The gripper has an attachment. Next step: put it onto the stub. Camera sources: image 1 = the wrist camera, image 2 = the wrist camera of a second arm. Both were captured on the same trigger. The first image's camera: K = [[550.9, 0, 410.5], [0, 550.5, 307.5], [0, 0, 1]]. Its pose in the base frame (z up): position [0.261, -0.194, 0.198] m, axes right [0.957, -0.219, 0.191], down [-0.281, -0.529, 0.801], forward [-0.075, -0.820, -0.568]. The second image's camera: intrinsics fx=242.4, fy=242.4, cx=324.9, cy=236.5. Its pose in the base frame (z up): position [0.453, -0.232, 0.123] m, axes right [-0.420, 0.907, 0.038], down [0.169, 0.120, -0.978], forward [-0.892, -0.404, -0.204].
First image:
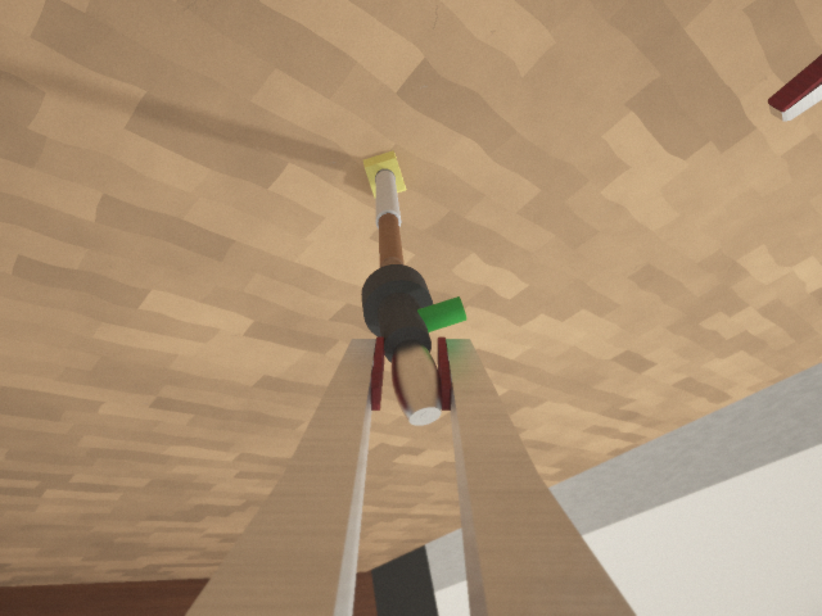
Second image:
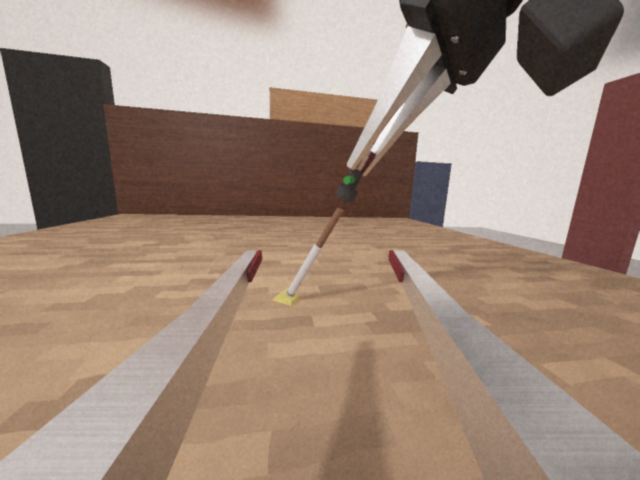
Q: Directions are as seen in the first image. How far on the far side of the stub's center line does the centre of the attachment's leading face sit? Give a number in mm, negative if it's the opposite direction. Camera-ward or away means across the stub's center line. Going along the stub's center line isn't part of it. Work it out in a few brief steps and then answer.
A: The first image: leading end at (394, 294), stub at (392, 269)
The second image: leading end at (344, 197), stub at (340, 209)
Let g be the gap along the axis, d the offset away from the first image's camera, and s the offset to the right in the first image
s ≈ 0.1 mm
In the first image it looks 6.5 mm out along the axis: 0.38 g + 0.93 d = 6.5
In the second image it looks 10.8 mm out along the axis: 0.97 g + 0.12 d - 0.22 s = 10.8
Solving: g = 10.8 mm, d = 2.6 mm
Final answer: 2.6

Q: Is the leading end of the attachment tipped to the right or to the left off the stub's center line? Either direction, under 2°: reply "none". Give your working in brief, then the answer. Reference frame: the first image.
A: Leading end at (394, 294)
30 mm back along its center line: (410, 358)
If it were straight, that would be at (399, 353)
The difference has a component of 11.0 px to the right
At about 4.74 px/mm, that's 11.0 / 4.74 = 2.3 mm
Its rear end leans asin(2.3 / 30) = 4° that way, so its leading end points to the left
Final answer: Left

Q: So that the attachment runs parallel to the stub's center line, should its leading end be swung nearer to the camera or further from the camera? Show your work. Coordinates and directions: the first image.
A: If it were straight, the attachment would be seen about 25° from end-on
It's seen about 28° from end-on
Its rear end leans 28 - 25 = 3° further from the camera, so its leading end points nearer to the camera
Final answer: Further
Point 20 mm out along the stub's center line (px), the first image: (394, 300)
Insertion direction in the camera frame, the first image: [-0.06, -0.44, 0.90]
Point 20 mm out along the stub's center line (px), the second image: (351, 190)
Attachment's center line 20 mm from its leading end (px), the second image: (354, 176)
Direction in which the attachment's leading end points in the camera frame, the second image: [-0.40, 0.82, 0.41]
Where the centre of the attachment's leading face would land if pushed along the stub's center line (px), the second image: (338, 207)
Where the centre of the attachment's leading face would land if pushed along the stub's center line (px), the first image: (393, 277)

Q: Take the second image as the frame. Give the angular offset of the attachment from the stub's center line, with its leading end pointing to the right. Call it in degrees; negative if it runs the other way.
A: 5

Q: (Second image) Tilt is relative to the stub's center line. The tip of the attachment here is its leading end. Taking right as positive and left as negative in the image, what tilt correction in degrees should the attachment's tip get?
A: -5°
